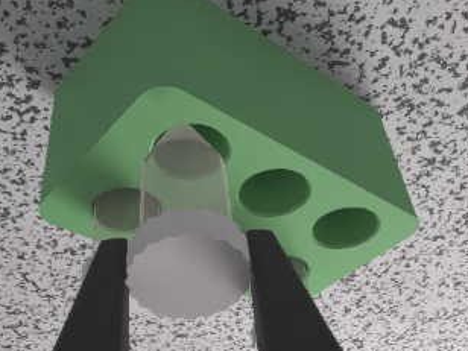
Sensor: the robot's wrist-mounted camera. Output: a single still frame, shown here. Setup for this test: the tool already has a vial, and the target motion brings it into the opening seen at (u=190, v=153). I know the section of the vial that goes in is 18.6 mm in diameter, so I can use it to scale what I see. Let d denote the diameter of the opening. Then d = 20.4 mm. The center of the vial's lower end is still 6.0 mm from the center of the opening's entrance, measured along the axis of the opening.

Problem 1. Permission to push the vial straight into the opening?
No. Swing the vial's tail end 9° to the far side, pivoting on its tip. Shift the vial 2.0 mm right and 15.3 mm to the far side. Then slide it straight in.
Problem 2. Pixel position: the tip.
(180, 128)
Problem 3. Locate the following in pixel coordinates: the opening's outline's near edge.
(188, 125)
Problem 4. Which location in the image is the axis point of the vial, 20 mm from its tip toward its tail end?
(183, 182)
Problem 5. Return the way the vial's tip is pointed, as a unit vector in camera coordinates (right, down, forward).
[-0.05, -0.61, 0.79]
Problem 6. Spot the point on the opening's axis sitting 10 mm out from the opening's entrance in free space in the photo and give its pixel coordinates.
(192, 181)
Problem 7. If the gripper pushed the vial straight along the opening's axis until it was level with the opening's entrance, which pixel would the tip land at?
(179, 111)
